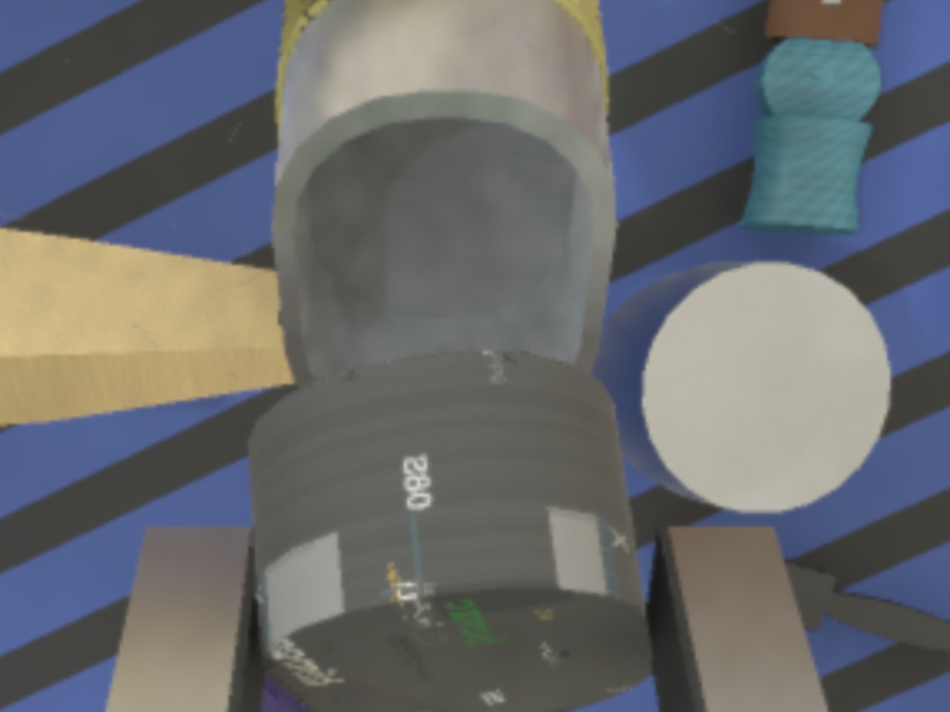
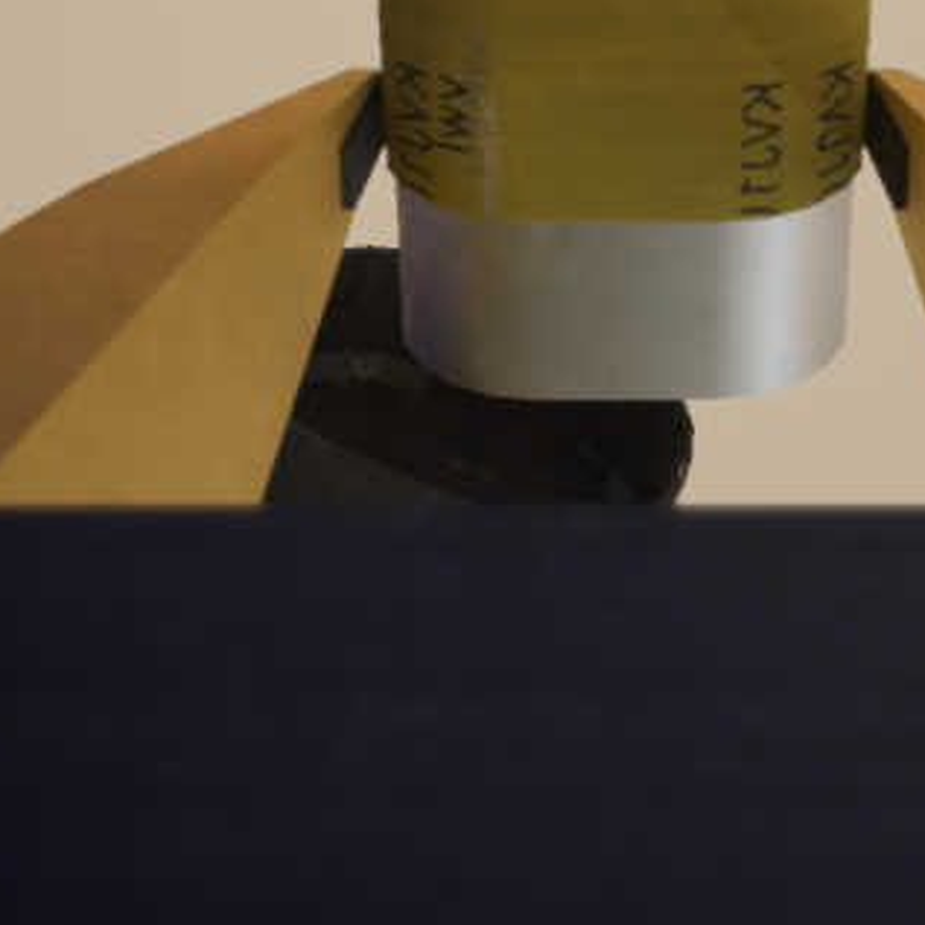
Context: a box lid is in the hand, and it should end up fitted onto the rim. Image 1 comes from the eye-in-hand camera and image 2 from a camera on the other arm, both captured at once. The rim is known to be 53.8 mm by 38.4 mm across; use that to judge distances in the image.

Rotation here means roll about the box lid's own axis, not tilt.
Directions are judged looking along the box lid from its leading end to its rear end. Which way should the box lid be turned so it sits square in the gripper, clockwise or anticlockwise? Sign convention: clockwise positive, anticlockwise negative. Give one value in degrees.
-11

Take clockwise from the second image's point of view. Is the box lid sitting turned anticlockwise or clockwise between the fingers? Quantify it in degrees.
11° clockwise

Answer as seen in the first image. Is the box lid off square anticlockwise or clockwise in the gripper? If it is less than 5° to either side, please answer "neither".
anticlockwise
